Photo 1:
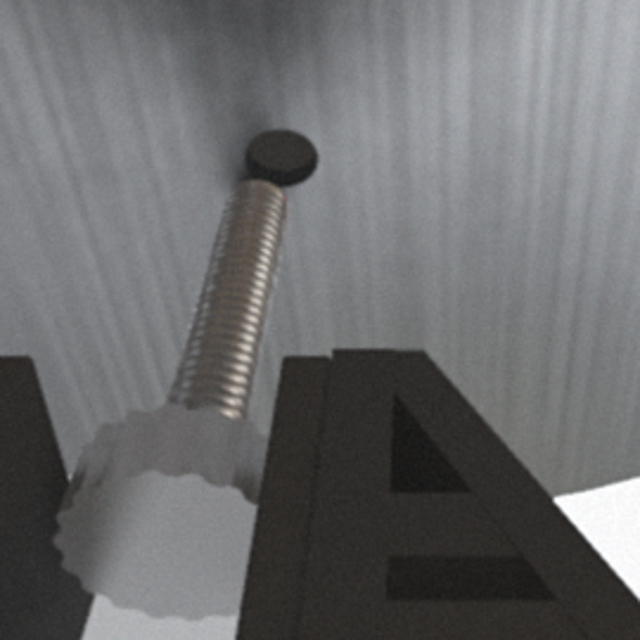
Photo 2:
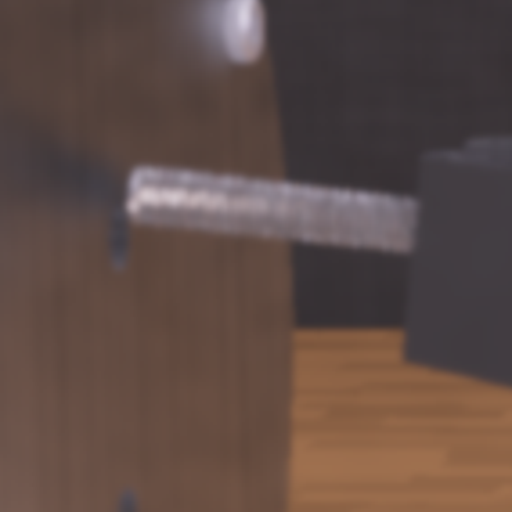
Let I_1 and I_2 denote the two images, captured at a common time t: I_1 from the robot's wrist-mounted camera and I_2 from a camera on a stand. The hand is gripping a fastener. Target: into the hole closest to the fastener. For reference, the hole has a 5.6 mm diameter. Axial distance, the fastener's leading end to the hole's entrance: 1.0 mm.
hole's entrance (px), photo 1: (281, 158)
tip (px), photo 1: (258, 205)
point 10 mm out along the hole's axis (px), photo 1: (276, 249)
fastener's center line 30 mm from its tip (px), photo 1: (178, 530)
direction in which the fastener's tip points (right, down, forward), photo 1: [0.00, -0.56, 0.83]
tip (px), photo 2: (136, 194)
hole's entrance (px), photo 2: (119, 237)
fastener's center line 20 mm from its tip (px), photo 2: (356, 219)
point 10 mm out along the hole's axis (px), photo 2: (226, 238)
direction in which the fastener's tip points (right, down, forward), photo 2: [-0.95, -0.11, 0.30]
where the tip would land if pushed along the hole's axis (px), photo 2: (126, 194)
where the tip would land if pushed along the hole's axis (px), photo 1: (259, 197)

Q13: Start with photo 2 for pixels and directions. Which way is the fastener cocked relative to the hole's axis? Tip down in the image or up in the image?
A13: up

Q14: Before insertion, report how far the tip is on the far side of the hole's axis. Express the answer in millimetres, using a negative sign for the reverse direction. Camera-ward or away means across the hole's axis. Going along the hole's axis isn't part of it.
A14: 1.8

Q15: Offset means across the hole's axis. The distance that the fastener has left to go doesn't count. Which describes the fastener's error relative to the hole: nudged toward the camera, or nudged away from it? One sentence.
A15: It's nudged away from the camera.

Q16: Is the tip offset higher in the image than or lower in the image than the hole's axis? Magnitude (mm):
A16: higher, 3.8 mm

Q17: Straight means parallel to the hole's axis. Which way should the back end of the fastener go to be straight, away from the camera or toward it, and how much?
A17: Toward the camera, 5 degrees.

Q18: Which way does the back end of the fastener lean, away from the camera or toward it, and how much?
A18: Away from the camera, 5 degrees.

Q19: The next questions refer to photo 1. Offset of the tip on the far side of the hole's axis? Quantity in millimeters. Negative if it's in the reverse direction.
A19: 3.9
